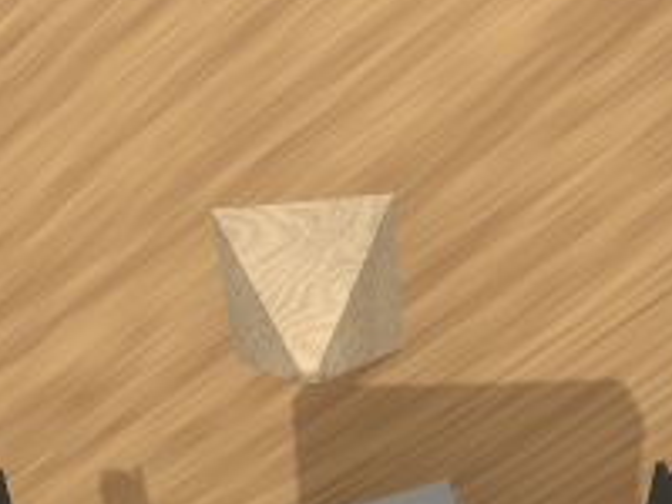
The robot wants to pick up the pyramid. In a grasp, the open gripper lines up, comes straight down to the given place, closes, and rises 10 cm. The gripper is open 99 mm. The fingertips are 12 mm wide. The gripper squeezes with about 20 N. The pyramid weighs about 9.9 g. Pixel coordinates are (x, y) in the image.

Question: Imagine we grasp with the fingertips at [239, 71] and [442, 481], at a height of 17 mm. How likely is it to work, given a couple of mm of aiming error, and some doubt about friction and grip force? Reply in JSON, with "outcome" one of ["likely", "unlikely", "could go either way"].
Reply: {"outcome": "could go either way"}
